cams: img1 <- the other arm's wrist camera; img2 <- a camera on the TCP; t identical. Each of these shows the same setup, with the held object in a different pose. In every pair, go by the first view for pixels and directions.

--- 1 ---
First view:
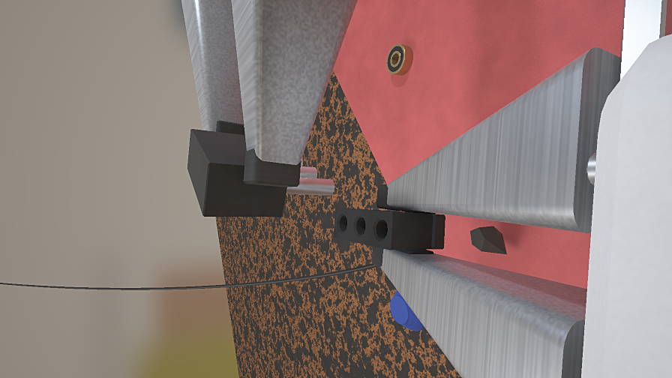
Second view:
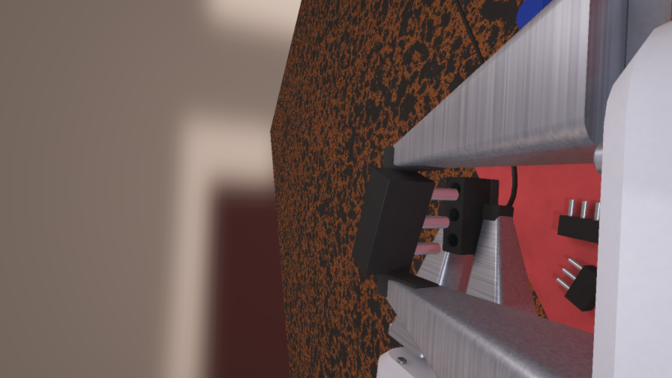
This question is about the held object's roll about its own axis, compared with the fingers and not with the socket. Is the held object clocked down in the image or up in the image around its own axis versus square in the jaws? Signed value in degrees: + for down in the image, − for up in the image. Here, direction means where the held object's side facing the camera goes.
21
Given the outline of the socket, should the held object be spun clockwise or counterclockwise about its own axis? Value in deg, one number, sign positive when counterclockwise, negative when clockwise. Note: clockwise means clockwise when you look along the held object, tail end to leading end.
21
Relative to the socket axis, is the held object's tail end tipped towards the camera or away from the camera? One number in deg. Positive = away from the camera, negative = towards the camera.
0
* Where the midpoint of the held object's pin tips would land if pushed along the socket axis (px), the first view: (365, 180)

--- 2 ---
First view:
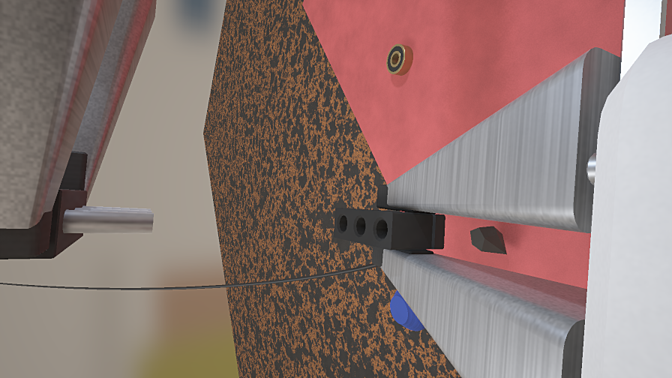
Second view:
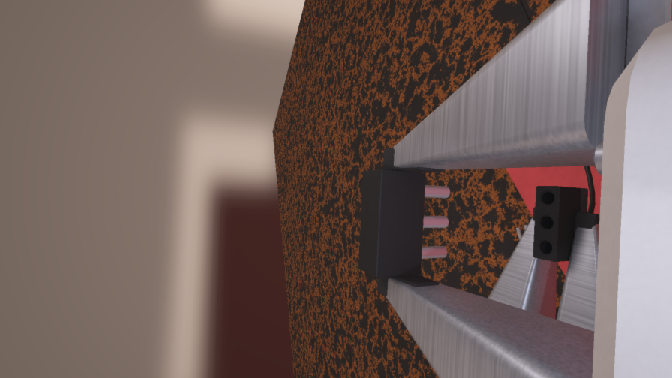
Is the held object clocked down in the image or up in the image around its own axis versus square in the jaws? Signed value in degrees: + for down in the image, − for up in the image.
0
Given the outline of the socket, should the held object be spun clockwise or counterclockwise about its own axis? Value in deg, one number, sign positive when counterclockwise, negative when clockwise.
0
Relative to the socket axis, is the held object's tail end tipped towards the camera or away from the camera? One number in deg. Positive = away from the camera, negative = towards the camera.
0
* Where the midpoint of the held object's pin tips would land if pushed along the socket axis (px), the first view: (359, 226)

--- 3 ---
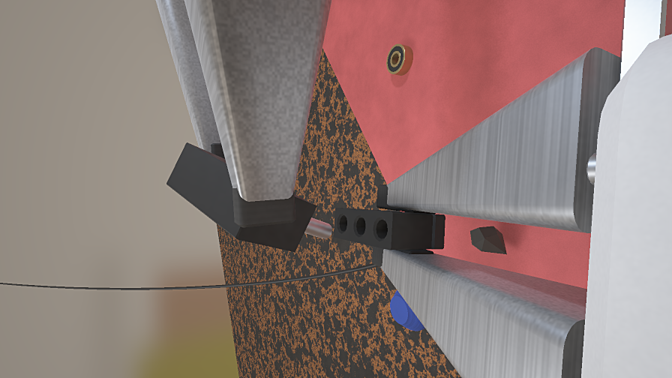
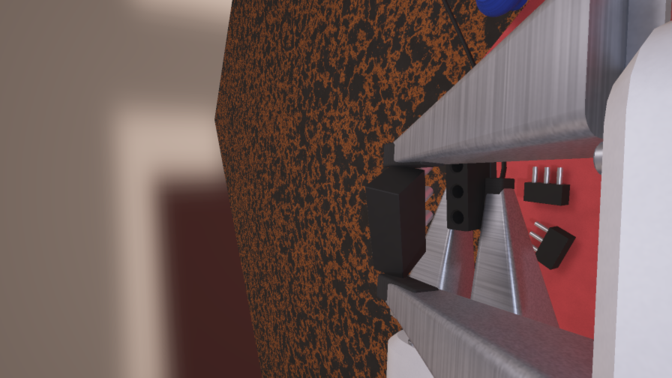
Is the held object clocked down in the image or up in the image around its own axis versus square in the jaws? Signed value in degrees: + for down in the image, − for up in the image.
11
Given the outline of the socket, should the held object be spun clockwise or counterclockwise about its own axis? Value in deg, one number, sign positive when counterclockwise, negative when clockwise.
16
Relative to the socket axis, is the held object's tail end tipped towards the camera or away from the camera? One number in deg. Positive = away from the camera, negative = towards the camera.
-25
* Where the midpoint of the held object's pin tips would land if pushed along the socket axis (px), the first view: (357, 218)

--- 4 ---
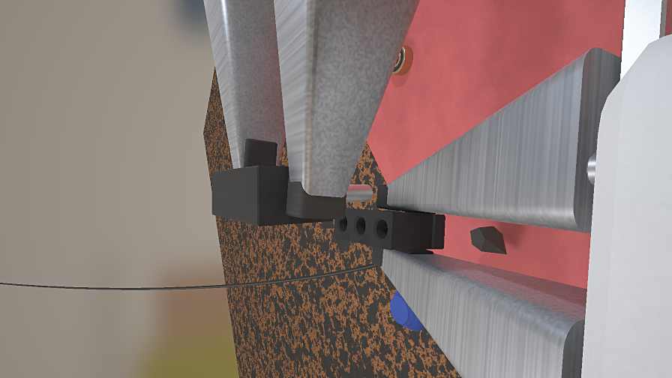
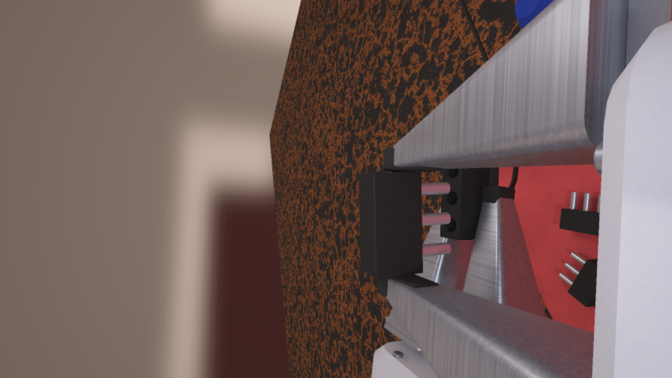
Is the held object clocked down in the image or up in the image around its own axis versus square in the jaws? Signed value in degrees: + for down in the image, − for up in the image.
0
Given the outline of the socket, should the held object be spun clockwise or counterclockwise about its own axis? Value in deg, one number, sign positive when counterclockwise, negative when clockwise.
1
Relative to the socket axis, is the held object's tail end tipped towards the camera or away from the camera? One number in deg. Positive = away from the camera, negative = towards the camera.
-5
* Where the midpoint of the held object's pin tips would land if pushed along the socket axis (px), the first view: (374, 195)

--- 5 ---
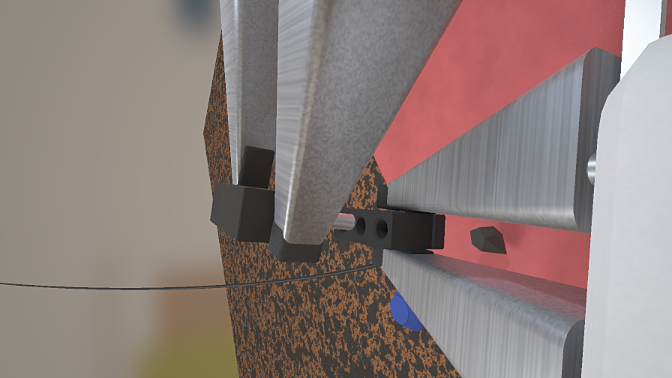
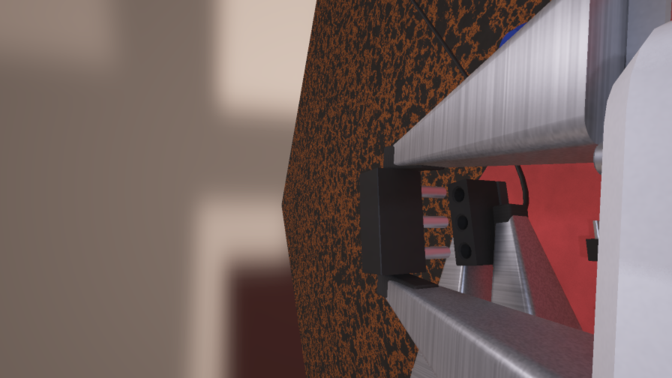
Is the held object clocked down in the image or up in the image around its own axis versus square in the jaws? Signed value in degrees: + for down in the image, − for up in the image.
-9
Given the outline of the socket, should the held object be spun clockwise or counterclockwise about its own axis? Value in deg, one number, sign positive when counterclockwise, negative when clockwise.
3
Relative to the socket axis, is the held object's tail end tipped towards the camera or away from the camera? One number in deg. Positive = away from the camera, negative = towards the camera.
0
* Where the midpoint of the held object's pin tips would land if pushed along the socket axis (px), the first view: (360, 218)

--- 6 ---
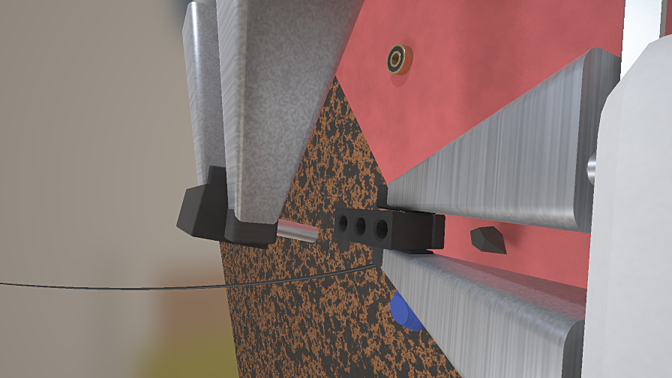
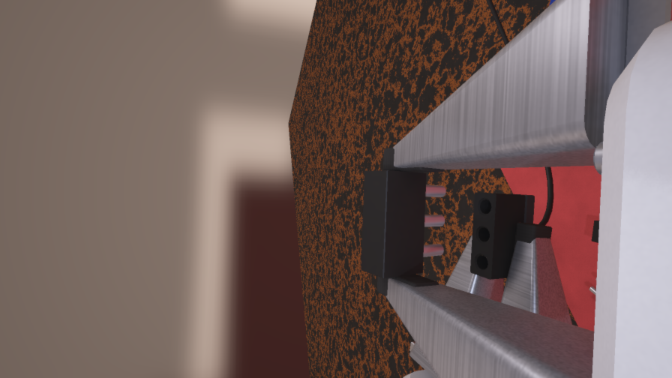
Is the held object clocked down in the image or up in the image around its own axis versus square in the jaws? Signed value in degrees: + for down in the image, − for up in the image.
0
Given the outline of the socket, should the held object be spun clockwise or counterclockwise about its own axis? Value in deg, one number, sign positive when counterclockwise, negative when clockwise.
-1
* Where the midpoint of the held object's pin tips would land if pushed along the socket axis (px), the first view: (350, 232)
